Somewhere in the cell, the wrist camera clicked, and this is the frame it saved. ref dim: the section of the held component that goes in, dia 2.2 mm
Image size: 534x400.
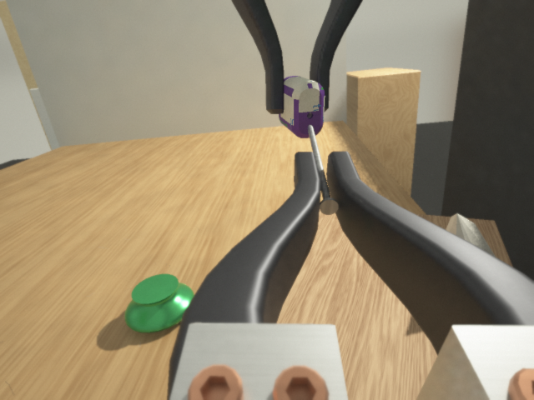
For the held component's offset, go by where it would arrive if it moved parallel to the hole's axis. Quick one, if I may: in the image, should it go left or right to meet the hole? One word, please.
right

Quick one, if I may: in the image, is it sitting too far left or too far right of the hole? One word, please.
left

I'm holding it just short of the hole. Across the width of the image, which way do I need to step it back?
To the right.

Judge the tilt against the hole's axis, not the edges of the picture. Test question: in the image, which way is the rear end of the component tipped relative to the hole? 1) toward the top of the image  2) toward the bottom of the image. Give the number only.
2

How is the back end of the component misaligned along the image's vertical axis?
Tilted down

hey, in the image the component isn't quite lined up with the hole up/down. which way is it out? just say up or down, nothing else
down

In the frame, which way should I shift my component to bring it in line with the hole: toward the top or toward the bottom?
top

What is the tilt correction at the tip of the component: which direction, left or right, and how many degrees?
Left, 15°
